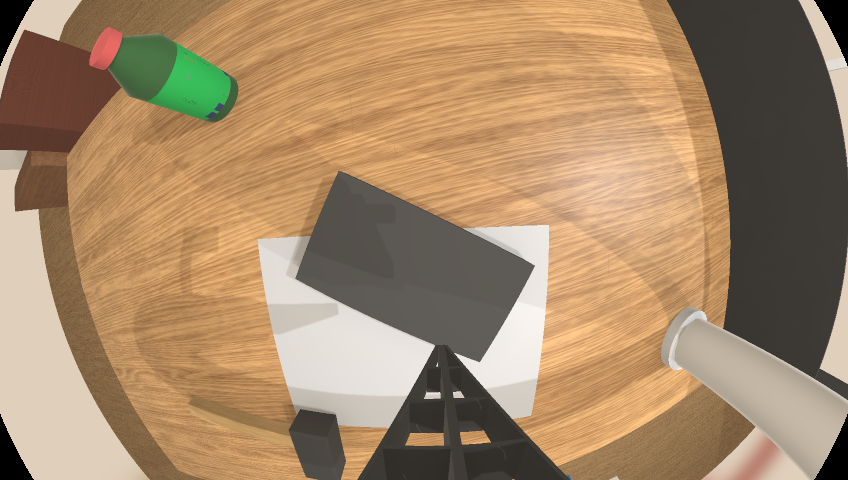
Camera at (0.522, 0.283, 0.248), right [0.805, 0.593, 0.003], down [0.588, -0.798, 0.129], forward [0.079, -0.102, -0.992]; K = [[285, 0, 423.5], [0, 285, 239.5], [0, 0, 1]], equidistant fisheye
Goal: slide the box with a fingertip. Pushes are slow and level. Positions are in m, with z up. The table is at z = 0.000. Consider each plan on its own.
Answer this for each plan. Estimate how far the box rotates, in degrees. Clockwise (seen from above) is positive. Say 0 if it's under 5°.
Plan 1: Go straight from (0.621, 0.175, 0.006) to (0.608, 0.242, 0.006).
-25
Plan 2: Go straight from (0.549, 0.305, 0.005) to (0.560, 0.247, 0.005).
9
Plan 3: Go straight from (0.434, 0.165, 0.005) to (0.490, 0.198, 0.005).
0
